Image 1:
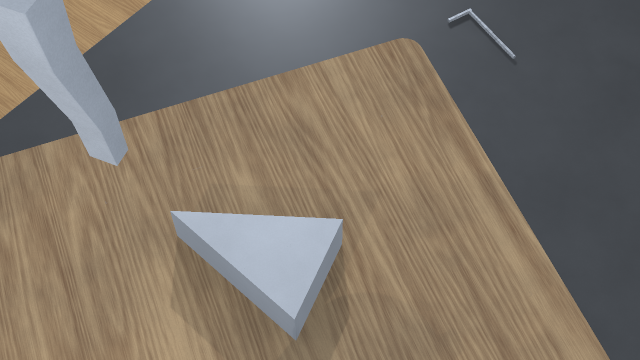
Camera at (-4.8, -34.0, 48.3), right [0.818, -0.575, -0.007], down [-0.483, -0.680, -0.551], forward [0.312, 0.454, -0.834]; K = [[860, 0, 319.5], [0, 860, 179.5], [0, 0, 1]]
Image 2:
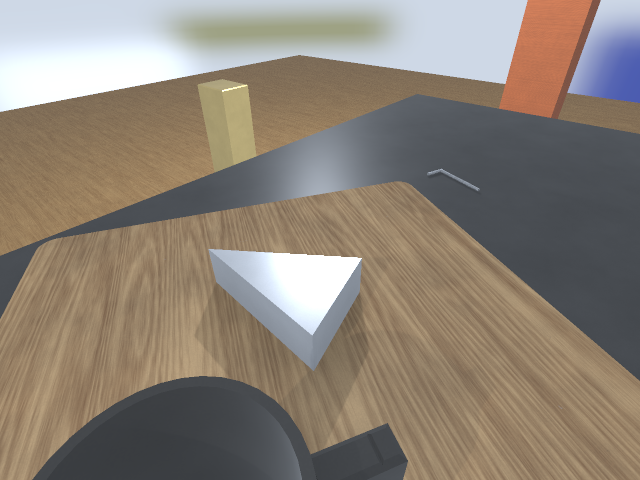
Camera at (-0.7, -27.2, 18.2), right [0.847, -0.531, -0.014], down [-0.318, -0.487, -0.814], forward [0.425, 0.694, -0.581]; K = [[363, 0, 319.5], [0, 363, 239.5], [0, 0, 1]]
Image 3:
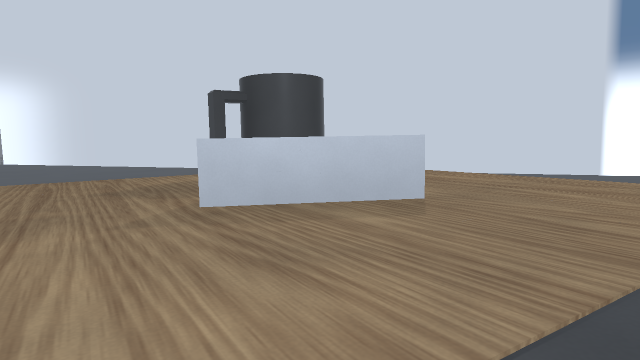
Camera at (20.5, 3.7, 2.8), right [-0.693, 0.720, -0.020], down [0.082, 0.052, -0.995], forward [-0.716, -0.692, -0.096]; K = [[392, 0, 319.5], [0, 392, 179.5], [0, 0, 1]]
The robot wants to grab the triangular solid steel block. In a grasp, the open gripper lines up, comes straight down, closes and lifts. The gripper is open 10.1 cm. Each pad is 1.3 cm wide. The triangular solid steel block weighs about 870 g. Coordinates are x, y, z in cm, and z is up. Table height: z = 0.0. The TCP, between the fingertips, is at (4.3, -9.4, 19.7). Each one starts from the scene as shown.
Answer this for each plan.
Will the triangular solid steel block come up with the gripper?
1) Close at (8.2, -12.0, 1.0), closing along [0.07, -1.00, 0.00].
No.
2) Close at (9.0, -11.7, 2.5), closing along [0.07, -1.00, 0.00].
No.
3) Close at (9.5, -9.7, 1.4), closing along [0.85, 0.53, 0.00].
No.
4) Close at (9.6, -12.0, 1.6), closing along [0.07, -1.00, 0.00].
No.
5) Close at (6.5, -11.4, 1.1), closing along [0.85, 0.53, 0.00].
Yes.
